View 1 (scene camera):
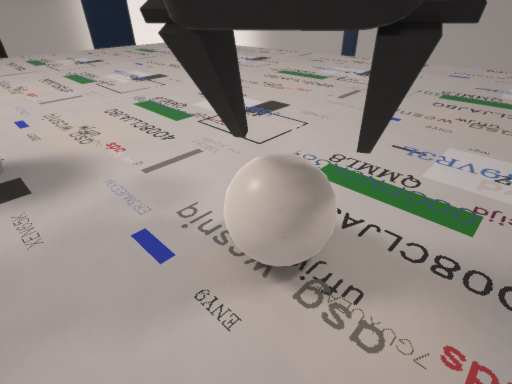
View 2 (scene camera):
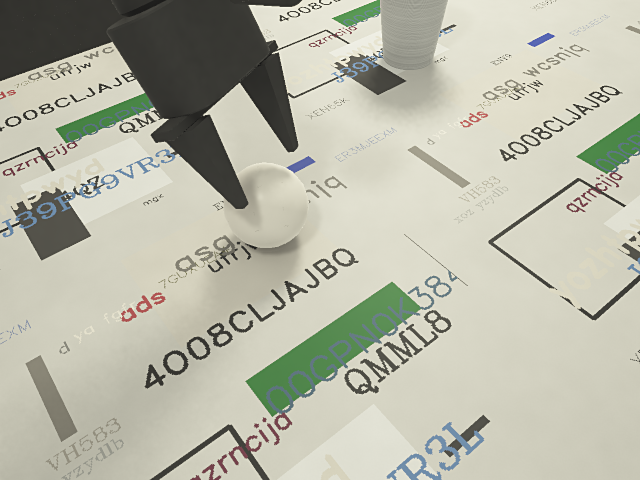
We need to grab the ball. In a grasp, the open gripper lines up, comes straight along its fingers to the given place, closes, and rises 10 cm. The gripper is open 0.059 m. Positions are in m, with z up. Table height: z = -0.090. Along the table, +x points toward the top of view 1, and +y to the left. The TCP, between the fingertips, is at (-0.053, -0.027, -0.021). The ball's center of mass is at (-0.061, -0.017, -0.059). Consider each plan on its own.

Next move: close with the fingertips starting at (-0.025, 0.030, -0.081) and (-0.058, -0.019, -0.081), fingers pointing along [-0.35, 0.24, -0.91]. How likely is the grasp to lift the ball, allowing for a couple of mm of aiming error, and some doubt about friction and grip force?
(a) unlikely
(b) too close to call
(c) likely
a

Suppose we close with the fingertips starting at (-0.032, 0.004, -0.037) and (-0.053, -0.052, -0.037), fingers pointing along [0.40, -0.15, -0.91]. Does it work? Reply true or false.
false

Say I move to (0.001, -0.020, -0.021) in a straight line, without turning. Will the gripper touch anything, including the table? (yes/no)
no

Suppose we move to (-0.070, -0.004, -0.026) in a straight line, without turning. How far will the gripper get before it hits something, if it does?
All the way

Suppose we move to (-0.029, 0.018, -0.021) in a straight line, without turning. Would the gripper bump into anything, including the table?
No.
